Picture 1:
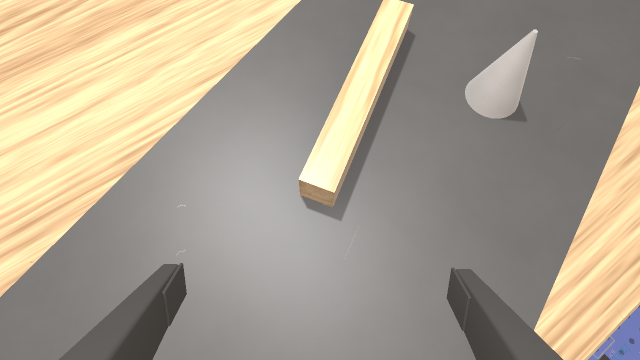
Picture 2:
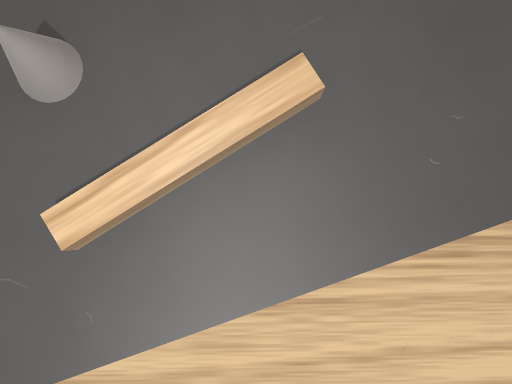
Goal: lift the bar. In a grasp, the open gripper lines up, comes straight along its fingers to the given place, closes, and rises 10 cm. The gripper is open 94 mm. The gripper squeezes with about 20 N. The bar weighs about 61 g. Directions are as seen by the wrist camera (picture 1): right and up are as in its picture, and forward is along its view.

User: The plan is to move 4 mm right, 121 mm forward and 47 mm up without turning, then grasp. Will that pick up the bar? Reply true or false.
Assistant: true

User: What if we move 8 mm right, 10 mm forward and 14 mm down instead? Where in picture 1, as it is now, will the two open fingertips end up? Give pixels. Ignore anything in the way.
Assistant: [216, 308] and [461, 312]

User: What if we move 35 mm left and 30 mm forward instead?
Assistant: [129, 260] and [345, 264]
